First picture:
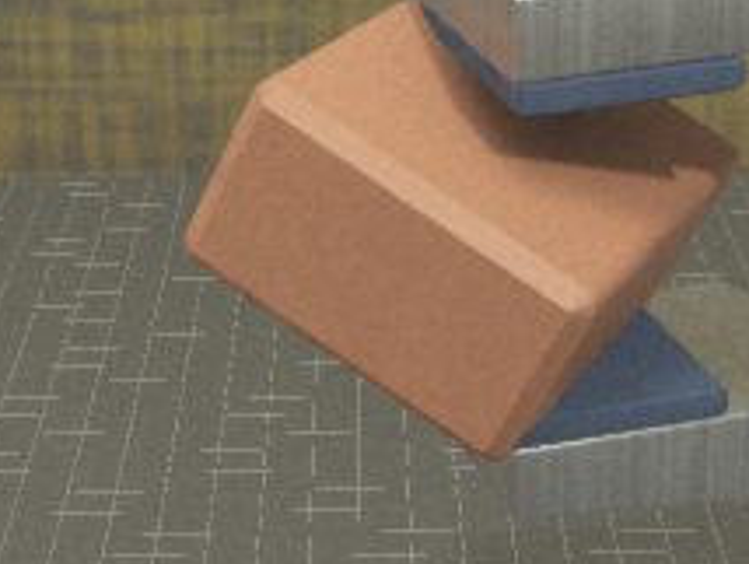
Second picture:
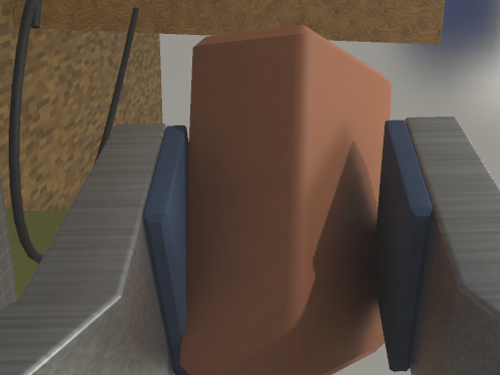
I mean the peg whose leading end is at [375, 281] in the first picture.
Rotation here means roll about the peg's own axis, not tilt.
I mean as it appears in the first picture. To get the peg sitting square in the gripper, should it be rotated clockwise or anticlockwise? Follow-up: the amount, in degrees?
anticlockwise, 28°
